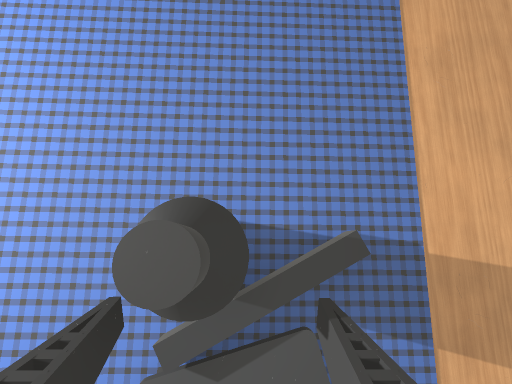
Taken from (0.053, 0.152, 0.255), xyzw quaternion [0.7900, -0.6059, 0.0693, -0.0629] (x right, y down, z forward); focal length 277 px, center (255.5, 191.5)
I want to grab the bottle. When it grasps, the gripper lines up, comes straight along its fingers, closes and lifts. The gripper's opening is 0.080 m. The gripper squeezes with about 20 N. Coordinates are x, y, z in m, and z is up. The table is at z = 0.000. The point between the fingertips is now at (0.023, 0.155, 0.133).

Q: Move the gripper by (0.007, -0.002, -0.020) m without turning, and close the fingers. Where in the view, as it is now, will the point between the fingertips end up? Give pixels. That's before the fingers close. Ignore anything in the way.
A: (232, 289)

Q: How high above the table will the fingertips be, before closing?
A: 0.113 m

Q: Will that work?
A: No.
